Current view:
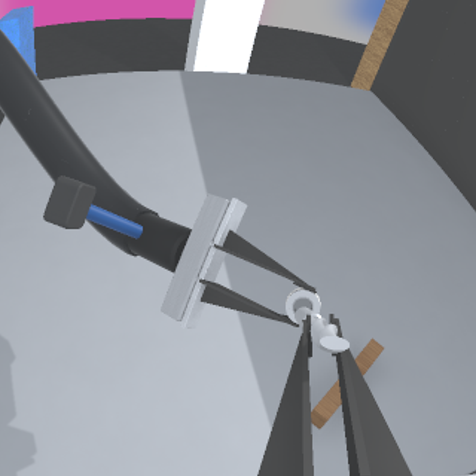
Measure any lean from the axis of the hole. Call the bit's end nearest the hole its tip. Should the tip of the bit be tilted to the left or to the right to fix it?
The tip should be tilted to the right.
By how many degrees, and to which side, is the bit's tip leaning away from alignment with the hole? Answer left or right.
6 degrees, left
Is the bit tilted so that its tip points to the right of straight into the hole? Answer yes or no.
no
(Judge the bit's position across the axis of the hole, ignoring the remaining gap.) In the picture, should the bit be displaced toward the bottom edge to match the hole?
No
